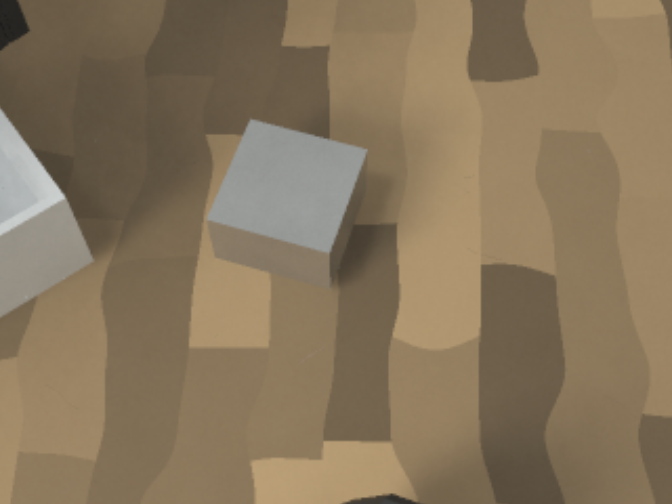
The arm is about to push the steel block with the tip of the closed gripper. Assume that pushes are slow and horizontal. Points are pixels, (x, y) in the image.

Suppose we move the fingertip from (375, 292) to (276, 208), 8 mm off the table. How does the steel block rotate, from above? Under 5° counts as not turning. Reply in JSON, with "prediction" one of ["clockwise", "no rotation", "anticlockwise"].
{"prediction": "clockwise"}
